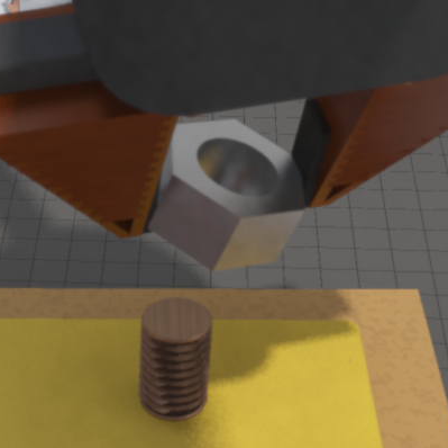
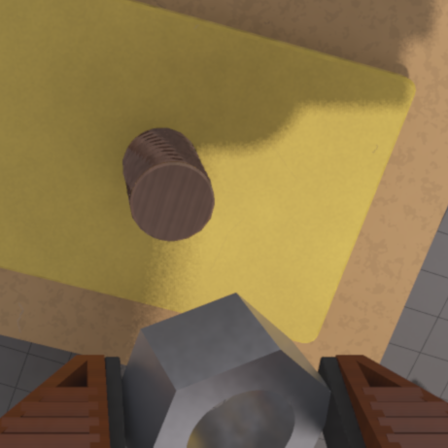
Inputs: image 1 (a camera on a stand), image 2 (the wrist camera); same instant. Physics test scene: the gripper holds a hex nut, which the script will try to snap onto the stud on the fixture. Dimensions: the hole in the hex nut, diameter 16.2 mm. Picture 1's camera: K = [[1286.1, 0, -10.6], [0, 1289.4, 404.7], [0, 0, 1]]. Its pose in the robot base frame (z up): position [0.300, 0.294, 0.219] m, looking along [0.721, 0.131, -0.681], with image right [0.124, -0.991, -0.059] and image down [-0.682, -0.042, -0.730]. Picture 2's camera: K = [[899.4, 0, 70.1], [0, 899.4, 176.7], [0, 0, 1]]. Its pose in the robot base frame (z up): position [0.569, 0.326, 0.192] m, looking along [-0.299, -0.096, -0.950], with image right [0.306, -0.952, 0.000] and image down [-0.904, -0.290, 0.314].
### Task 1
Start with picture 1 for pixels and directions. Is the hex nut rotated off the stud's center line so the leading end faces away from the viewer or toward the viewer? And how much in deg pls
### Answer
Away, 4 deg

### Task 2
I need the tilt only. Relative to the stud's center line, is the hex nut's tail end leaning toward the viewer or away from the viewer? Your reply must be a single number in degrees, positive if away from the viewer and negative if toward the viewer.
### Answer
-4

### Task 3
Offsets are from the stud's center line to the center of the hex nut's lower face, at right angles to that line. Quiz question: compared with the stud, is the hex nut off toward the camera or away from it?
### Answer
Toward it

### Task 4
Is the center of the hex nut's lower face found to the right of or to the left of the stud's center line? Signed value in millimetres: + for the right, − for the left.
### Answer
5.6

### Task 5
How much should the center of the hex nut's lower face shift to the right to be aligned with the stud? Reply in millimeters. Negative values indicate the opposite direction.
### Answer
-5.6

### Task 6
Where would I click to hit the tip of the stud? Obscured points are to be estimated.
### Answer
[176, 317]

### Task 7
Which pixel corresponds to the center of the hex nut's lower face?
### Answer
[210, 220]

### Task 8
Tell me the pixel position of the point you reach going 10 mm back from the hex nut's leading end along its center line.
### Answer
[230, 181]

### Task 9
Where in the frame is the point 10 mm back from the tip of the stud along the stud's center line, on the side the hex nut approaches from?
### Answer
[178, 281]

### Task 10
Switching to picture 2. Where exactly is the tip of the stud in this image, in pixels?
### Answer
[172, 203]

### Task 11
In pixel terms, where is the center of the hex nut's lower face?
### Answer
[201, 373]

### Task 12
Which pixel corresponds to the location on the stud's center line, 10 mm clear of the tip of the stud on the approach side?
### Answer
[179, 223]

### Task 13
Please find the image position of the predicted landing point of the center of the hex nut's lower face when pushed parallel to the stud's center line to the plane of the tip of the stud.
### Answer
[175, 275]

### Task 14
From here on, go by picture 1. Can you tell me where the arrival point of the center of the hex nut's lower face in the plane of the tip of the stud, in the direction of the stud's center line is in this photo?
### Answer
[200, 358]

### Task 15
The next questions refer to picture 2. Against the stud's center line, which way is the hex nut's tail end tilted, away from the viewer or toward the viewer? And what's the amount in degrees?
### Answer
Away, 14 deg
